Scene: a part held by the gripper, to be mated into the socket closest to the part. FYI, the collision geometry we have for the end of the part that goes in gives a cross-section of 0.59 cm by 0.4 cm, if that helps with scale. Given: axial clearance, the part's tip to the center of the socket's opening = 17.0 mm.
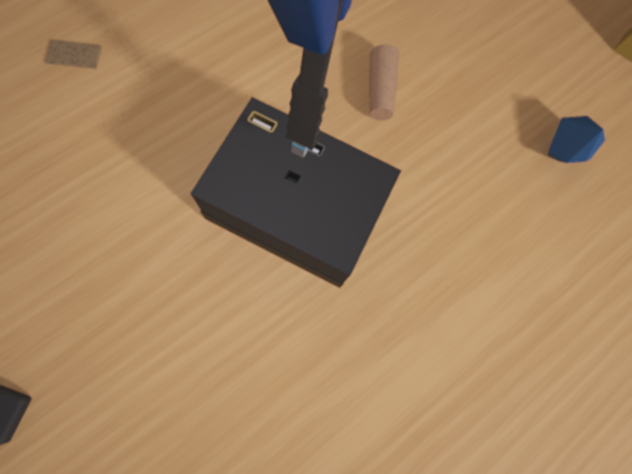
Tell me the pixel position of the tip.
[299, 151]

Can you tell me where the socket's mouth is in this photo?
[292, 176]

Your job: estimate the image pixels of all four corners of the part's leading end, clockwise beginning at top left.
[295, 145], [307, 151], [303, 158], [291, 152]

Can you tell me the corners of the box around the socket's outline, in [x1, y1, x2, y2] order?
[283, 169, 301, 184]

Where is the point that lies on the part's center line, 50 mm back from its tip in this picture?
[314, 63]

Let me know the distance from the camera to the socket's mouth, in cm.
19.5 cm

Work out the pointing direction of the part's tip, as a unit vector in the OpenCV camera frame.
[-0.14, 0.38, 0.92]

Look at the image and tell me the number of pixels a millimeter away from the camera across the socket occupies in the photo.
2.0

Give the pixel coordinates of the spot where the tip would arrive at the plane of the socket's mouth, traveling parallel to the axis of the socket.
[297, 167]

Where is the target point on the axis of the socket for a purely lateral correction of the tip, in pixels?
[293, 161]

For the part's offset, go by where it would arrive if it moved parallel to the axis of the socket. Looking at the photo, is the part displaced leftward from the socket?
No

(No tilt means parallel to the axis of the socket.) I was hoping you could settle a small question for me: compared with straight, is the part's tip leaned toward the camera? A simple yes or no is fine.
Yes

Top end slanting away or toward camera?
away

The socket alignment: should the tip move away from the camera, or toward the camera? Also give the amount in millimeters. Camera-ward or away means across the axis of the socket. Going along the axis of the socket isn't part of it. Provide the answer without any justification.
Toward, 4.7 mm

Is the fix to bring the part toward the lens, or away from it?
Toward the lens, 4.7 mm.

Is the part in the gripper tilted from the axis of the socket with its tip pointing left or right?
Left

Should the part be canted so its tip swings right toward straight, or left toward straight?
Right
